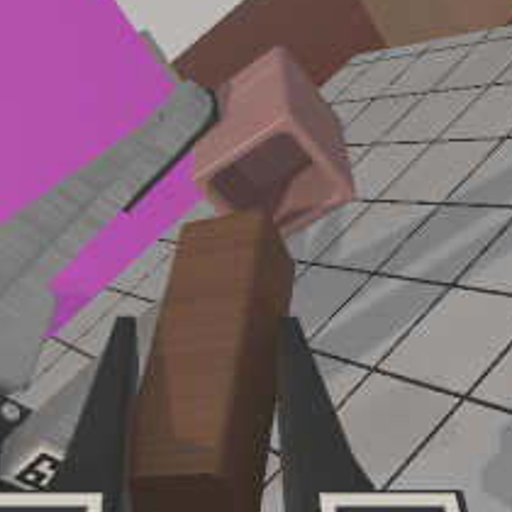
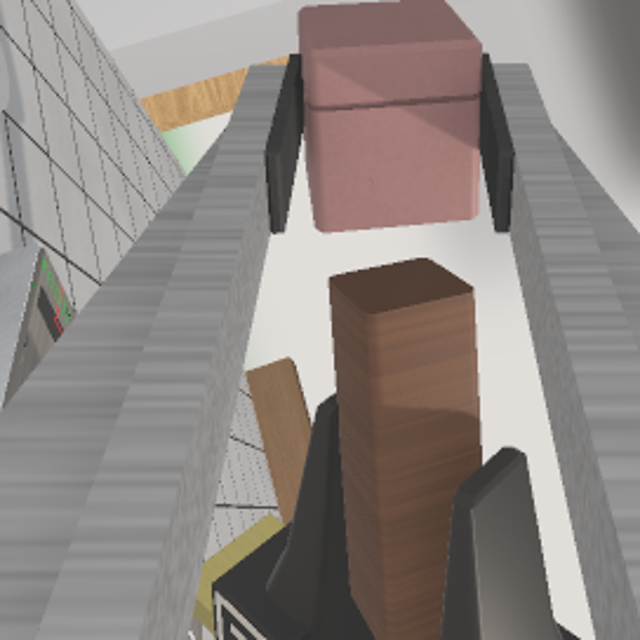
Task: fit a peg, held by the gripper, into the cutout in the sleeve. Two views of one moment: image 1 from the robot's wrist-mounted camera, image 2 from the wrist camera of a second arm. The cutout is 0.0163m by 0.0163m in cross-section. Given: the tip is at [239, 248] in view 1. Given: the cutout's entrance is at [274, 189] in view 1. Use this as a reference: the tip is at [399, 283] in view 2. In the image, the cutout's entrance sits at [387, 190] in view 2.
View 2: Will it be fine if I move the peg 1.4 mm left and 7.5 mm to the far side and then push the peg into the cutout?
No. Swing the peg's rear end 2 degrees left and 12 degrees to the far side, pivoting on its tip. Twist it 15 degrees counterclockwise, as seen from its rear end. Then make that move, and guide it straight in.
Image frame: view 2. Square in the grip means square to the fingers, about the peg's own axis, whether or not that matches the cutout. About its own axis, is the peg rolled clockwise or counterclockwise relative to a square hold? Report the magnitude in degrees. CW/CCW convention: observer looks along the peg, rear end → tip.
Counterclockwise, 25 degrees
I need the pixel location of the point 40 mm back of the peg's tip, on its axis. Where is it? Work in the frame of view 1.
[196, 459]
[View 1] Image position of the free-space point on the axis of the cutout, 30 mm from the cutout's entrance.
[286, 313]
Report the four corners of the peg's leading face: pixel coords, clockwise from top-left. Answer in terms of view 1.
[178, 224], [266, 207], [298, 271], [215, 285]
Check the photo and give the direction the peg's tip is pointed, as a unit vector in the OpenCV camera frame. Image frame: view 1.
[0.18, -0.78, 0.61]
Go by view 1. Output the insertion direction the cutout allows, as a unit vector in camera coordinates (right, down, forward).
[0.00, -0.70, 0.71]
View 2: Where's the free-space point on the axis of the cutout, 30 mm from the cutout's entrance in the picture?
[390, 371]
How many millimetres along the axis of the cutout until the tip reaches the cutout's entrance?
10.0 mm
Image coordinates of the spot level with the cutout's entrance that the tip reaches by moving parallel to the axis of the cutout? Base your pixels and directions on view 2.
[398, 216]
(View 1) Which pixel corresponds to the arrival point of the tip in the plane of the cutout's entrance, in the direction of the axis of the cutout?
[237, 211]
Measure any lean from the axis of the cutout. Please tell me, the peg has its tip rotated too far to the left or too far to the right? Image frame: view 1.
Too far to the right.
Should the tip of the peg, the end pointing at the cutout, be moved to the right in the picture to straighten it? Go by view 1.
No
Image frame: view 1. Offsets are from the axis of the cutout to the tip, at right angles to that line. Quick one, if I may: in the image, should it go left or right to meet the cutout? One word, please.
right
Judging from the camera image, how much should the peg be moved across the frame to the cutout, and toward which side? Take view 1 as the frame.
6.5 mm toward the right
